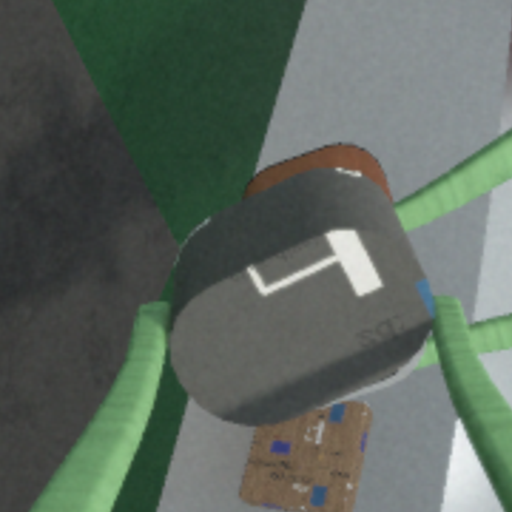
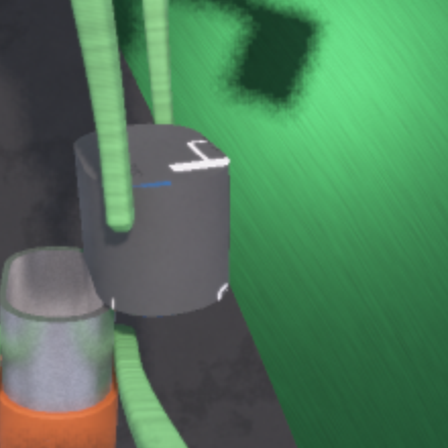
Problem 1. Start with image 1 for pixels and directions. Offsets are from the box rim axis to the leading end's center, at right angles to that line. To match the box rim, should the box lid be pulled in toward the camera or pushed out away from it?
Pushed out
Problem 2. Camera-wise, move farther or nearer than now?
Farther
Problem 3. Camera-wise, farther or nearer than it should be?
Nearer
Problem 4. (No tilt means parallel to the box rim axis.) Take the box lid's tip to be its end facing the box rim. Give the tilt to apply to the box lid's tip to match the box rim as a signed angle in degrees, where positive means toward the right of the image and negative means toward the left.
+4°
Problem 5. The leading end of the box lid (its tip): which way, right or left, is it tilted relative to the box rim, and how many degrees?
Left, 4°
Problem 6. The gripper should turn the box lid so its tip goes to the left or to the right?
So the tip goes to the right.
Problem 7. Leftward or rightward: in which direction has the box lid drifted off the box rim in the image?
Leftward
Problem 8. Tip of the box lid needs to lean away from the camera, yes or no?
Yes
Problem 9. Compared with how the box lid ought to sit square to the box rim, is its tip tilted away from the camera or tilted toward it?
Toward it
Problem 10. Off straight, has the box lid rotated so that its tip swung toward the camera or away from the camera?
Toward the camera
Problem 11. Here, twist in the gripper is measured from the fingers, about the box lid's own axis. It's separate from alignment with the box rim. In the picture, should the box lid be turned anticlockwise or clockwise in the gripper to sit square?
clockwise
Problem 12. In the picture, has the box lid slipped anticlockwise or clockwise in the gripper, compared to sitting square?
anticlockwise
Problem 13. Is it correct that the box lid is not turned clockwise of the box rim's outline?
Yes
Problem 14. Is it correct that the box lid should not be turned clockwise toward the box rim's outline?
No
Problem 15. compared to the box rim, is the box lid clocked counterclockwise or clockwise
counterclockwise
